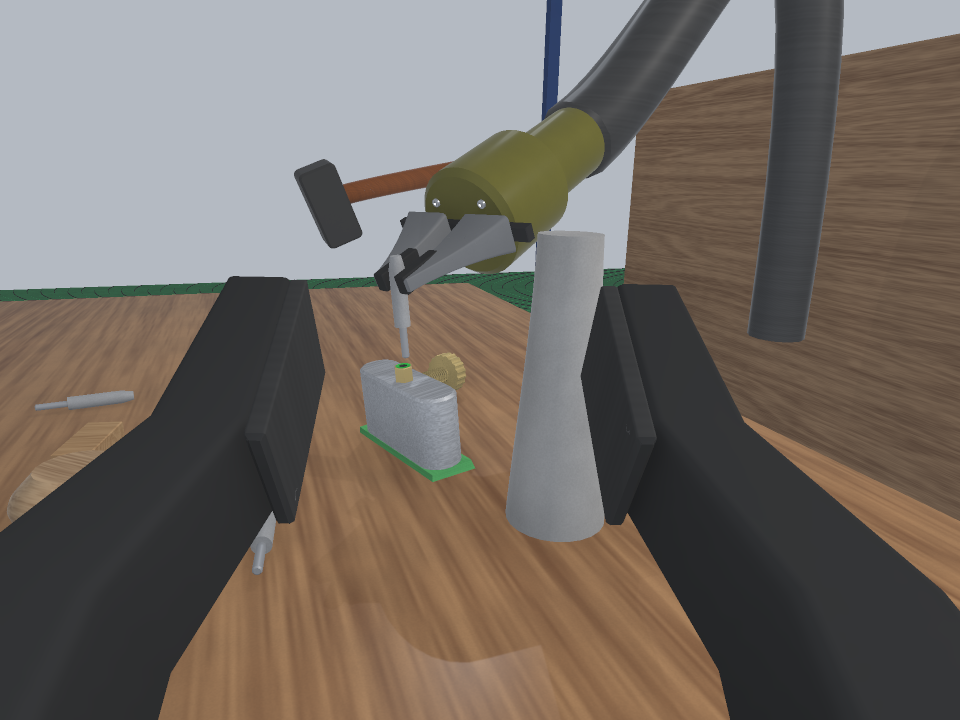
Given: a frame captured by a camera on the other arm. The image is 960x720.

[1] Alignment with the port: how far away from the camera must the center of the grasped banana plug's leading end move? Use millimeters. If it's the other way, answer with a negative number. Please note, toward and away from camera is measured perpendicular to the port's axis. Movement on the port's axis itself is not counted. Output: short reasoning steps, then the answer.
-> Tip at [405, 357], port at [403, 365]
Gap along the axis ≈ 3.9 mm
Pushed straight in, it lands at [406, 364]
Its miss has a component of 1.1 px further from the camera
Scale that way ≈ 0.61 px/mm
Offset = 1.1 / 0.61 = 1.8 mm
=> -1.8

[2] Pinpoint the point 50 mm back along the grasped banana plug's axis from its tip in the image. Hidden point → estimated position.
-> [396, 267]

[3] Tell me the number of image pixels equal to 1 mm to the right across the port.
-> 1.8

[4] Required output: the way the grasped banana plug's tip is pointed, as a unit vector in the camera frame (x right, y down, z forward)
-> [0.06, 0.94, 0.34]

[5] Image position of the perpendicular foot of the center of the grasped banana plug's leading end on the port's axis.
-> [402, 358]

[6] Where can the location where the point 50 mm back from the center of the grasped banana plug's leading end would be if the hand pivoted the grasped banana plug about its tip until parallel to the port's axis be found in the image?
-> [396, 267]
